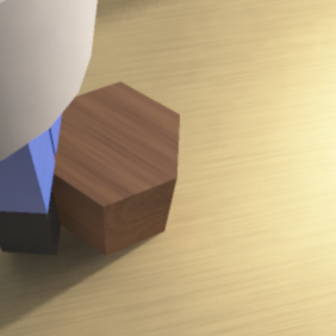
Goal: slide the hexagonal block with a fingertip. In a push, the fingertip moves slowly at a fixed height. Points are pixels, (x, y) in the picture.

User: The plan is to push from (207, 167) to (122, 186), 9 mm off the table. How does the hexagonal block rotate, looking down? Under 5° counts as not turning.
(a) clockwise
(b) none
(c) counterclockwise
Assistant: b
